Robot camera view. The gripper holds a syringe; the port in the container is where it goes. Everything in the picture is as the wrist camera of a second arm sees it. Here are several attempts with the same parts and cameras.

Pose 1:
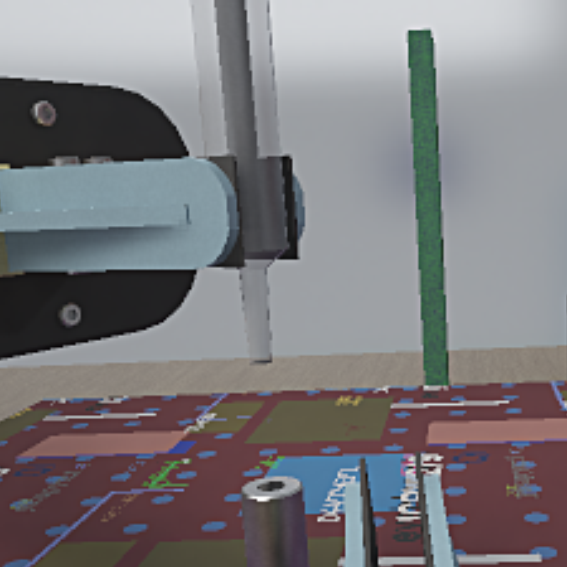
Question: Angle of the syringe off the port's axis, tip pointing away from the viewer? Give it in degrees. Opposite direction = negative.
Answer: 0

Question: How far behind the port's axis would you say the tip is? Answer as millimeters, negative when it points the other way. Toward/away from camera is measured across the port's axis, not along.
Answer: 0

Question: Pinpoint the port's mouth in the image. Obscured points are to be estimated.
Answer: (271, 486)

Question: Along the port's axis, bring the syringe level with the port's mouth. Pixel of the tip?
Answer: (271, 486)

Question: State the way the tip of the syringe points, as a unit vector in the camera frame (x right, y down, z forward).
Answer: [0.05, 0.98, 0.18]

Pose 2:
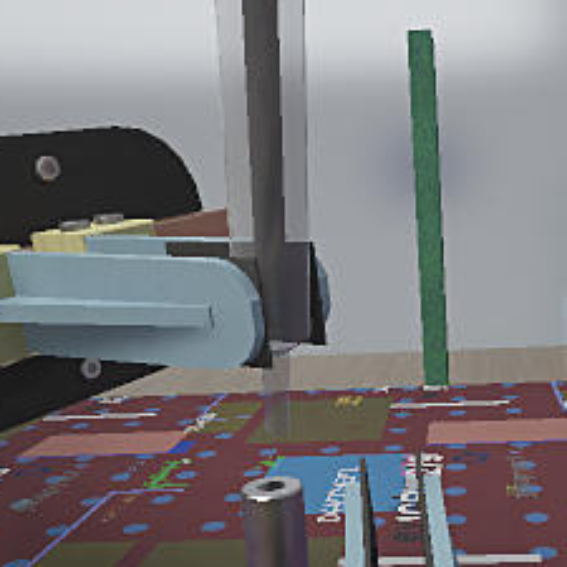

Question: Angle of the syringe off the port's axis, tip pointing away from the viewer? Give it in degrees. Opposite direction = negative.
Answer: 17

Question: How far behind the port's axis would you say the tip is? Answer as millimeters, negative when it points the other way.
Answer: 1

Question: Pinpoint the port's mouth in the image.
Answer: (271, 486)

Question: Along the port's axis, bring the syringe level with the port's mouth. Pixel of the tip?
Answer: (281, 483)

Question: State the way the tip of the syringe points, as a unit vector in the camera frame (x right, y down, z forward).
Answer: [-0.04, 0.89, 0.45]

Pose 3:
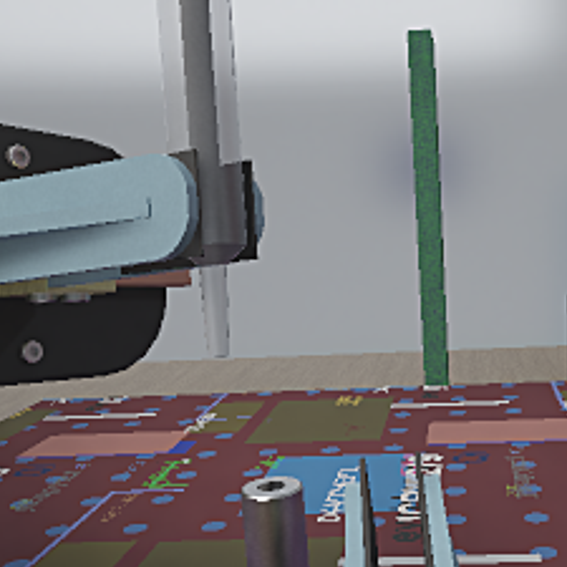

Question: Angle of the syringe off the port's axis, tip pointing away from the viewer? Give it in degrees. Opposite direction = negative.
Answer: -7

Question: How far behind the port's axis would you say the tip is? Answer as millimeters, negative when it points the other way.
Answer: 4

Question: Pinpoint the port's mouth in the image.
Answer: (271, 486)

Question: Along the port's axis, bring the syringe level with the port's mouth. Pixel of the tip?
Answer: (231, 483)

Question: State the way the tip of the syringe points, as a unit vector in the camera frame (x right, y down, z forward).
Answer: [0.06, 1.00, 0.05]

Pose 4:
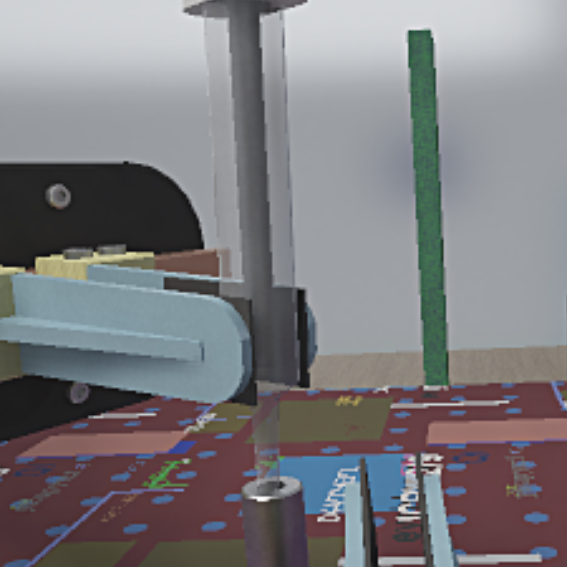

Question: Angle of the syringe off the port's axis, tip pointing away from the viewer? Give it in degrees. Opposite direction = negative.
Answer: 2

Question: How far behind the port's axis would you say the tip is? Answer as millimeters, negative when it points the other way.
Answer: -1

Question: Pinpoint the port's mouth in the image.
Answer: (271, 486)

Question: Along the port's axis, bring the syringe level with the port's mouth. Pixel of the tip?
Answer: (269, 488)

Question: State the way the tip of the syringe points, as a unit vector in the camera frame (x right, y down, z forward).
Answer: [0.01, 0.98, 0.21]
